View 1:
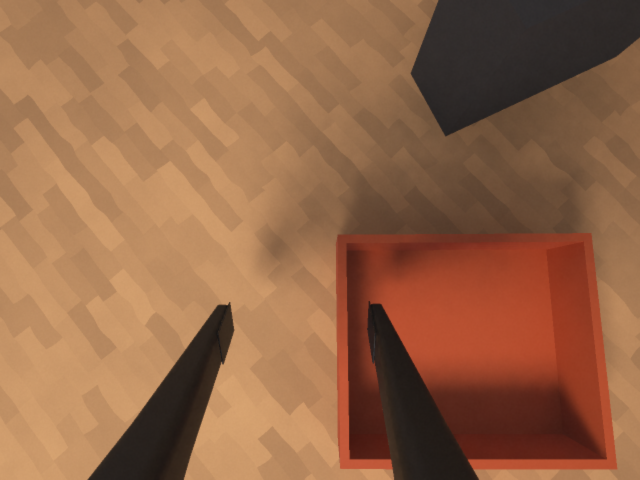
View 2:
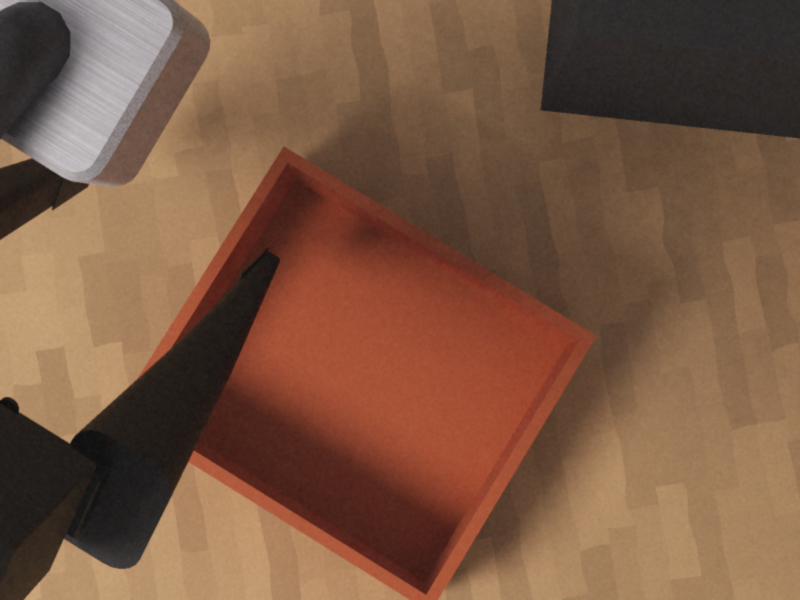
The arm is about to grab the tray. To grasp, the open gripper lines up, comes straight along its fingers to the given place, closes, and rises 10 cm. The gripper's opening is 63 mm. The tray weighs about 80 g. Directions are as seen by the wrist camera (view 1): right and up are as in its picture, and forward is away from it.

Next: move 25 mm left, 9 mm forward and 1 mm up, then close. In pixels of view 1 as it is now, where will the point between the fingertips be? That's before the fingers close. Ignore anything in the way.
[248, 309]

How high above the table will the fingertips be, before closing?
23 mm

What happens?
The fingers miss it, and close on air.

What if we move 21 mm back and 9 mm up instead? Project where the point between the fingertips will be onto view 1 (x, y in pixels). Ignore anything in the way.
[297, 303]

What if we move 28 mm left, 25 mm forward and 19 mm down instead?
[249, 342]

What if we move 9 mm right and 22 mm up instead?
[319, 269]

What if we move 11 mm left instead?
[275, 316]

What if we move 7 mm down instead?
[300, 332]
